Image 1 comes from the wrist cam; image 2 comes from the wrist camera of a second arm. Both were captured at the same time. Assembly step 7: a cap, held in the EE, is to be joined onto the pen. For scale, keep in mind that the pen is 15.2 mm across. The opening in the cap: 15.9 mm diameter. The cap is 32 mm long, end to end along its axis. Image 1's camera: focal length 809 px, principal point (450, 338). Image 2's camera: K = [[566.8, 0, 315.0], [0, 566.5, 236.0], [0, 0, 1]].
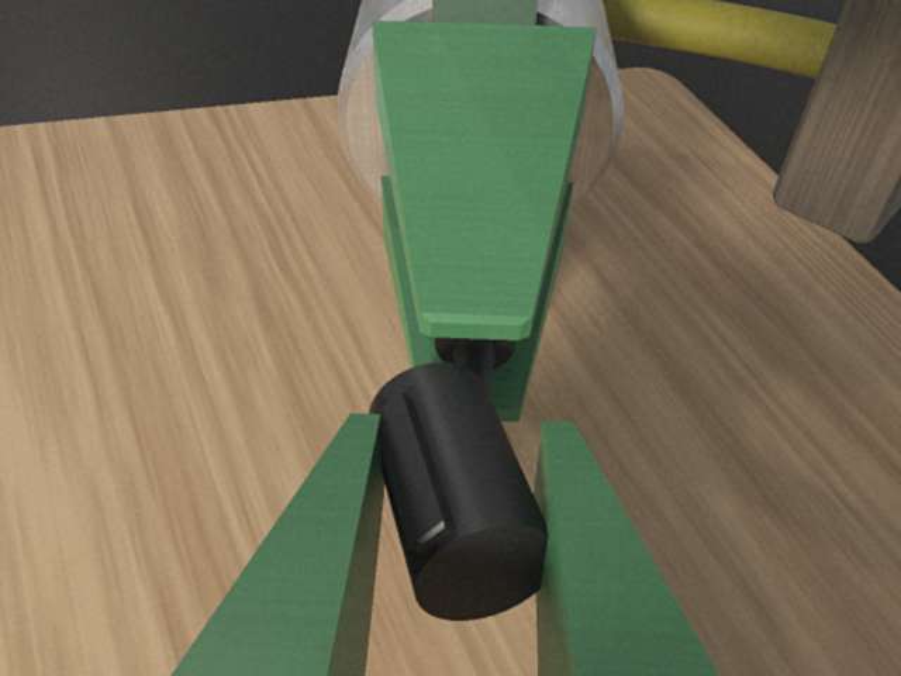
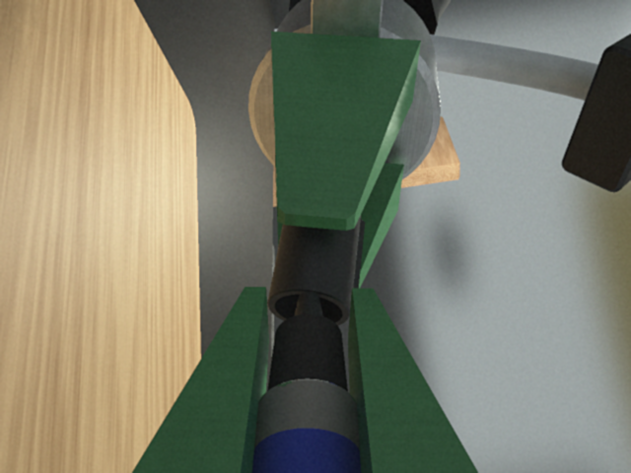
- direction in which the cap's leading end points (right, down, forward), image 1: [-0.26, -0.60, 0.75]
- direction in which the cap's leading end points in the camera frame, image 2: [-0.13, 0.82, -0.55]
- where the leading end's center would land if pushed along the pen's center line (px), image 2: (308, 320)
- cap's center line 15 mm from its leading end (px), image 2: (316, 255)
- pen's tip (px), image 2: (308, 298)
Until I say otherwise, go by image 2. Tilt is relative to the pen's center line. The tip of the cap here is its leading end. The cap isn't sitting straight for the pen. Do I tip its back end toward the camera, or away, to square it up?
Away
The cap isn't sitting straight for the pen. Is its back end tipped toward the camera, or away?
Toward
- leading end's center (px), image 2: (308, 310)
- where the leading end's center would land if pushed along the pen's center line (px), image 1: (429, 393)
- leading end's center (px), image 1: (428, 408)
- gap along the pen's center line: 3.1 mm
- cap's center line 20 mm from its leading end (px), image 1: (462, 504)
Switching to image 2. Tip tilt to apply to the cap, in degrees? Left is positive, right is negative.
-7°
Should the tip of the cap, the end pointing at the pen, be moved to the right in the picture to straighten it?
Yes
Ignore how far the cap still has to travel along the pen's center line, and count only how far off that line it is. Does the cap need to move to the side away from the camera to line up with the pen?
No
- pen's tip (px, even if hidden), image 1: (473, 395)
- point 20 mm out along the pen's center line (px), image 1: (471, 502)
